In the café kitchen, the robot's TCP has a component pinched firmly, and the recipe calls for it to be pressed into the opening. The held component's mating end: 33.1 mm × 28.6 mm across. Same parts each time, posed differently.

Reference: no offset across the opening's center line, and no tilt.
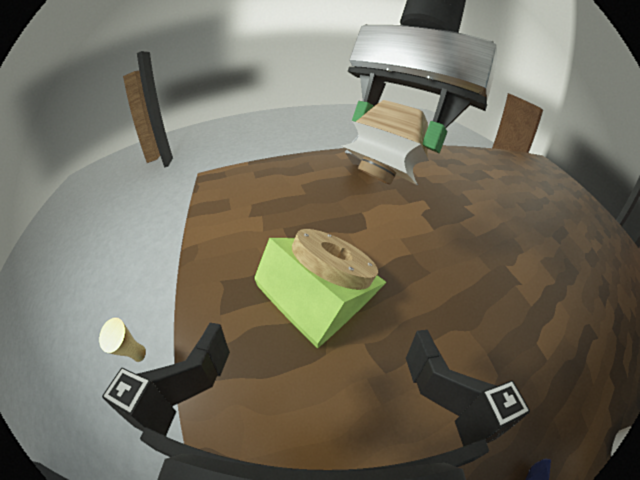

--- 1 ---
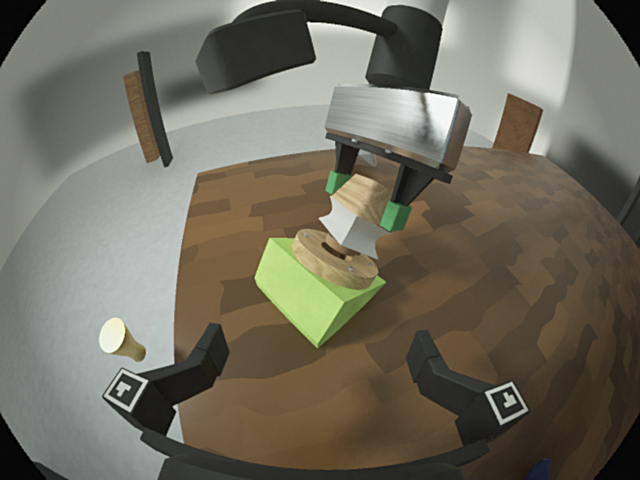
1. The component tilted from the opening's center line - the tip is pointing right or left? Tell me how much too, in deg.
2° left
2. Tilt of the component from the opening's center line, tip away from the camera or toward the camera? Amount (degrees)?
3° toward
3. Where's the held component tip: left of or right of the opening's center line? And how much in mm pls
1 mm right
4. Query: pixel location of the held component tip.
(340, 247)
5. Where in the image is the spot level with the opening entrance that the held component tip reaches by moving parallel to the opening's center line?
(338, 250)
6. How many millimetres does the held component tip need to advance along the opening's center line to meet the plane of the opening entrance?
3 mm

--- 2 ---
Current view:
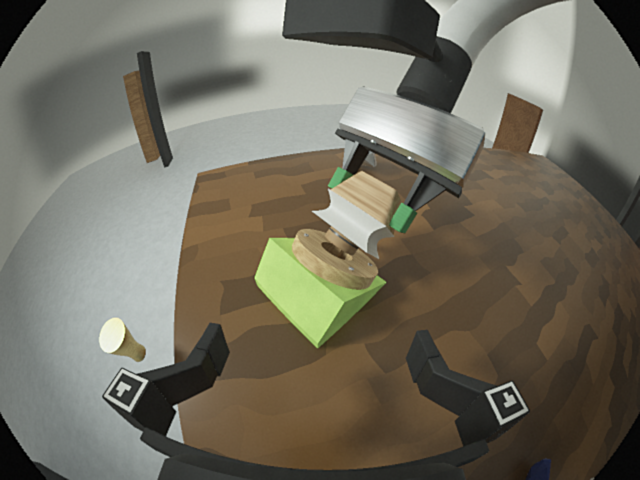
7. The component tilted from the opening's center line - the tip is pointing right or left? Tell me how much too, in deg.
8° left
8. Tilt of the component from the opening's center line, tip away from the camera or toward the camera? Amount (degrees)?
11° toward
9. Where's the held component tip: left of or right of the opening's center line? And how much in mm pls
1 mm left
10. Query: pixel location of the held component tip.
(338, 245)
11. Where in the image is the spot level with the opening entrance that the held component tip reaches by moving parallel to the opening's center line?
(335, 251)
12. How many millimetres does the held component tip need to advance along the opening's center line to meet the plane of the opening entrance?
5 mm

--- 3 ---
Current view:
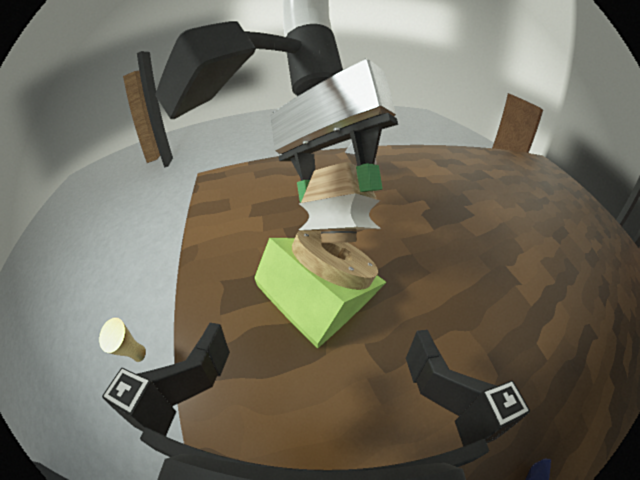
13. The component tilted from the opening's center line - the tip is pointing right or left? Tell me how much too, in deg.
28° right
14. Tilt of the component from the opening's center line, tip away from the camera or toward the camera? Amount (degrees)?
15° toward
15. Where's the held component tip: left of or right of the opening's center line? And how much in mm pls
2 mm left
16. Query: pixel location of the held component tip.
(339, 242)
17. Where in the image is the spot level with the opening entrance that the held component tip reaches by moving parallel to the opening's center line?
(334, 251)
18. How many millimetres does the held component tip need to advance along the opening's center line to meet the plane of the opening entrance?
8 mm
